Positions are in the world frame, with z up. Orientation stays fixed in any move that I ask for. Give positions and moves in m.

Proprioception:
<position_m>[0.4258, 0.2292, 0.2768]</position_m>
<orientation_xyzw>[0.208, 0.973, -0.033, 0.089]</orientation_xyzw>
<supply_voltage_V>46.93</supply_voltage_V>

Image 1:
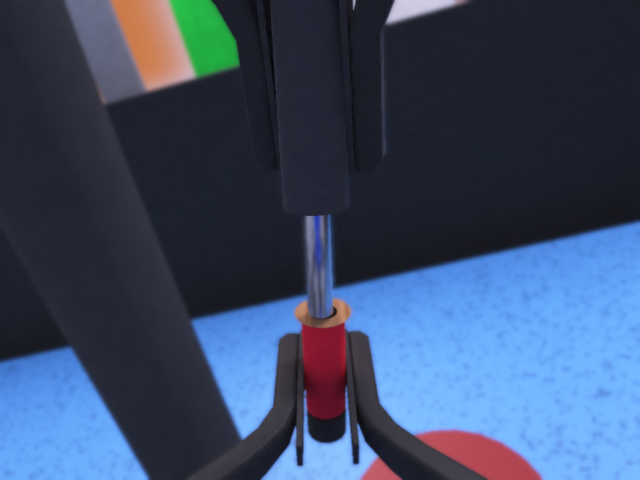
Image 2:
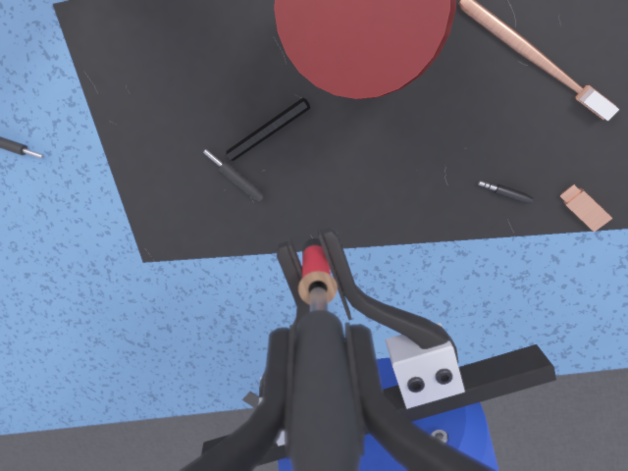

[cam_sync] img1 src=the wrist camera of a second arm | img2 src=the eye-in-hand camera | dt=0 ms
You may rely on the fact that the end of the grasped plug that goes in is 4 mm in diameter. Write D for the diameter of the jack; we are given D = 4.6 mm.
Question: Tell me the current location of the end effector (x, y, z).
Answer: [0.4258, 0.2292, 0.2768]
